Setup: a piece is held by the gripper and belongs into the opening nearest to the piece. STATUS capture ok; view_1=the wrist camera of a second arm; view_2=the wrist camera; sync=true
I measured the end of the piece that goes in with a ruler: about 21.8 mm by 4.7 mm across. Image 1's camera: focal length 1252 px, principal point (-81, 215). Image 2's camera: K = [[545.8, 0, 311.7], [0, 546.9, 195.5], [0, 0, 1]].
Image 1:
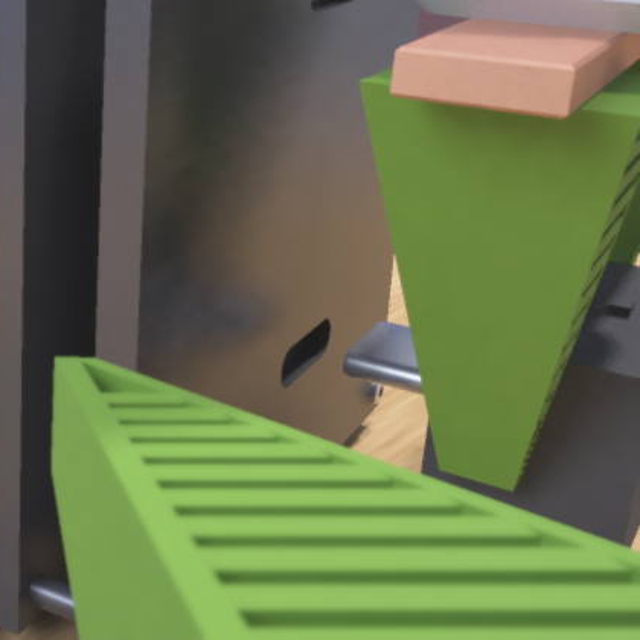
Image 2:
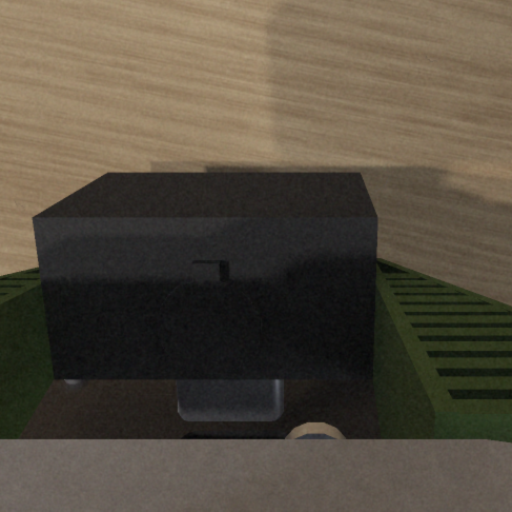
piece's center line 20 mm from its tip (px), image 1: (480, 375)
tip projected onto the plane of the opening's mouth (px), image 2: (233, 454)
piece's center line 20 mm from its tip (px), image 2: (227, 326)
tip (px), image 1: (363, 346)
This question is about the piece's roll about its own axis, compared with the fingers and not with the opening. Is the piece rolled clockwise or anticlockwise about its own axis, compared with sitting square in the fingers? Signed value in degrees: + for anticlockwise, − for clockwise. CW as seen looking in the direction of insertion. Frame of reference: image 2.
0
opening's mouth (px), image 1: (306, 352)
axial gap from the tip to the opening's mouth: 1.01 cm
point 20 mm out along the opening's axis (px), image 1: (417, 378)
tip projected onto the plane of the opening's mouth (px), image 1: (307, 334)
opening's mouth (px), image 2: (235, 442)
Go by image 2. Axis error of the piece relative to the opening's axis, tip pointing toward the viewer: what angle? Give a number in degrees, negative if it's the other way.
+1
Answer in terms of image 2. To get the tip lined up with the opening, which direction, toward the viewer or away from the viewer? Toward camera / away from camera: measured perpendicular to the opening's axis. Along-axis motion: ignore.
away
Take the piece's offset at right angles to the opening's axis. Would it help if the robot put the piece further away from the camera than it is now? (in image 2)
Yes
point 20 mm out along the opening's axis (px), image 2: (231, 362)
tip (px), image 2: (231, 414)
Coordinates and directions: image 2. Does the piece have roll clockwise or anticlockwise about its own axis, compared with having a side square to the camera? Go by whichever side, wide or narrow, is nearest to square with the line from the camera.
clockwise
